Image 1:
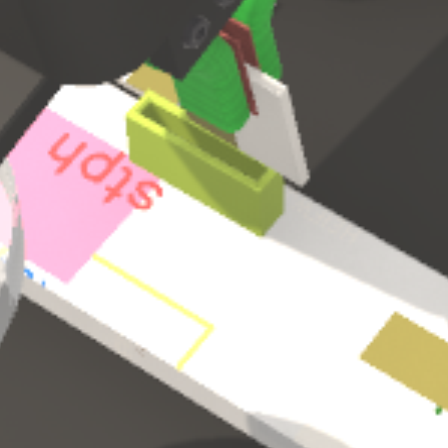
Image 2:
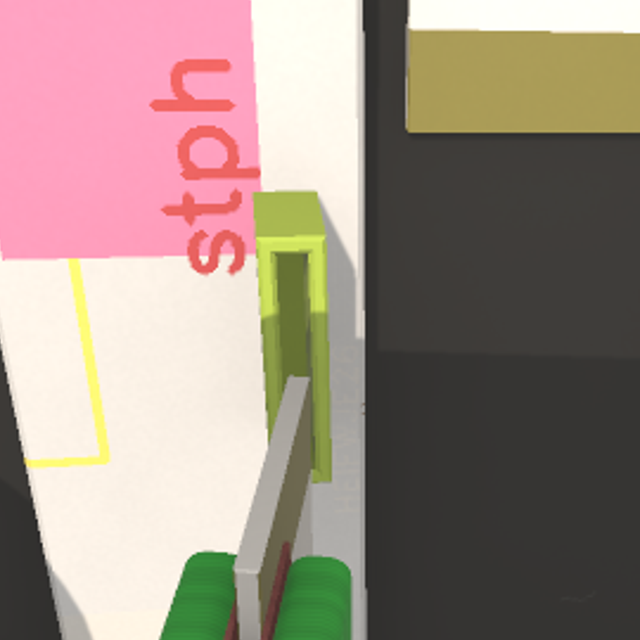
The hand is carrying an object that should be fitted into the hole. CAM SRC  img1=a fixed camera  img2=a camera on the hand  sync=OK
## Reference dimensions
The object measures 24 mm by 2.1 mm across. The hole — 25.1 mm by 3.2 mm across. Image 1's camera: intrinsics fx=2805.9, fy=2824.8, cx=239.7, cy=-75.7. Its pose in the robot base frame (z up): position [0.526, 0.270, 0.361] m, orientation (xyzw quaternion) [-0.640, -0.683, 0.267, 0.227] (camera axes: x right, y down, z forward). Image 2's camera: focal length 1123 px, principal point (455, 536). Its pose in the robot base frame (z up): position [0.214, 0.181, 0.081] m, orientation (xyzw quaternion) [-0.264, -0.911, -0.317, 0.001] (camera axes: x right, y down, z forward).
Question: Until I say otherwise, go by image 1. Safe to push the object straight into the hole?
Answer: Not yet. Tilt the object's tail end 6° right and 9° farther from the camera, pivoting on its leading end. Move the object 8 mm left and 6 mm farther from the camera. Then slide it straight in.

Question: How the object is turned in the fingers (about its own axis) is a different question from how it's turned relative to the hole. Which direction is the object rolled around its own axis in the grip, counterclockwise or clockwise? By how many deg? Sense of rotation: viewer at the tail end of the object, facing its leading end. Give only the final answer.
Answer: 1° clockwise
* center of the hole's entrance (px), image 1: (203, 138)
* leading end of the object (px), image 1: (248, 148)
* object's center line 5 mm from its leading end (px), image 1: (244, 134)
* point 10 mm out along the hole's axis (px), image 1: (200, 103)
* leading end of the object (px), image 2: (301, 476)
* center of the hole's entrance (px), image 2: (297, 370)
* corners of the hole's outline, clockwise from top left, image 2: (275, 256), (308, 255), (316, 471), (286, 473)
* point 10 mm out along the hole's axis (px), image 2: (302, 417)
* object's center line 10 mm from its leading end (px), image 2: (288, 531)
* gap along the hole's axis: 5 mm
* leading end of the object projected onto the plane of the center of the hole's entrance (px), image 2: (298, 451)
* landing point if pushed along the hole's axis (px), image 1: (249, 166)
